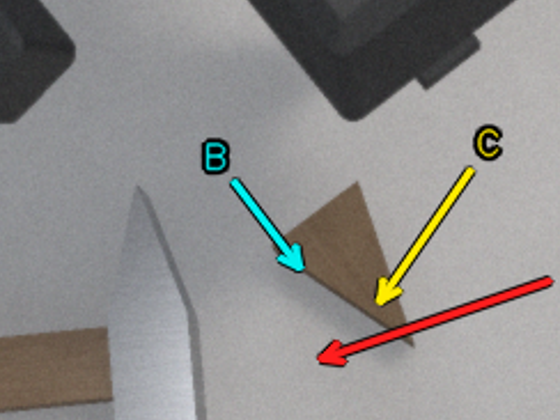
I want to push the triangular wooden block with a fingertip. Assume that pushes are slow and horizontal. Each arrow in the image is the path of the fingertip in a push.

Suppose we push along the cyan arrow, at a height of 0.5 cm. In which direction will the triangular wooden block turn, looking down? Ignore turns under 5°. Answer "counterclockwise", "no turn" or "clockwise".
counterclockwise
